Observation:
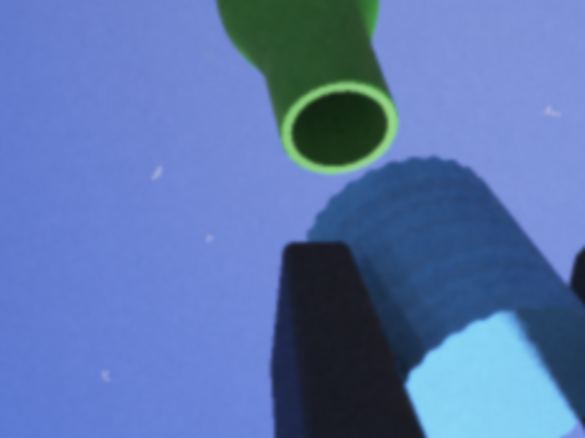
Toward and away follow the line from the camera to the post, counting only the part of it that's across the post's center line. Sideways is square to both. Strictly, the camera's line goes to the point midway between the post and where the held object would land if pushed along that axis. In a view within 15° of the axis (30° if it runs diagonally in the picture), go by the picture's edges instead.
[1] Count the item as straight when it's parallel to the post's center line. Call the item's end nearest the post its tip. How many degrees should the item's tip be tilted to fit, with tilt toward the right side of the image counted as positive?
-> 11.2°
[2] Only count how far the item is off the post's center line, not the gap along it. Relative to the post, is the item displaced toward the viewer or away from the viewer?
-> Toward the viewer
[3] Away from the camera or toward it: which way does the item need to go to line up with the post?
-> away
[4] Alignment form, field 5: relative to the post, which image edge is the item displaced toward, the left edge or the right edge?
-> Right edge
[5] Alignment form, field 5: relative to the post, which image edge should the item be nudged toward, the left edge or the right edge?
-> Left edge
